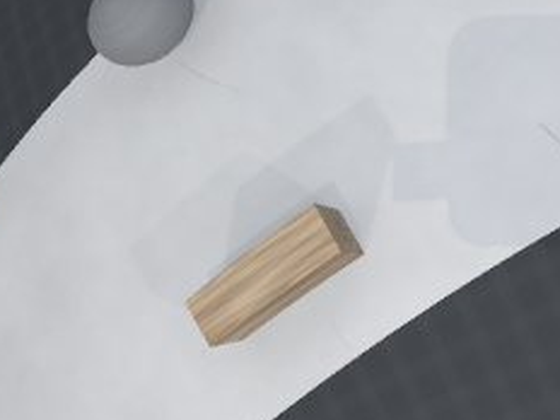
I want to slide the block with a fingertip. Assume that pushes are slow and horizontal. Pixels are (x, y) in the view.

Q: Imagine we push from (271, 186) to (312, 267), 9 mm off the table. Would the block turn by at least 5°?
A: Yes
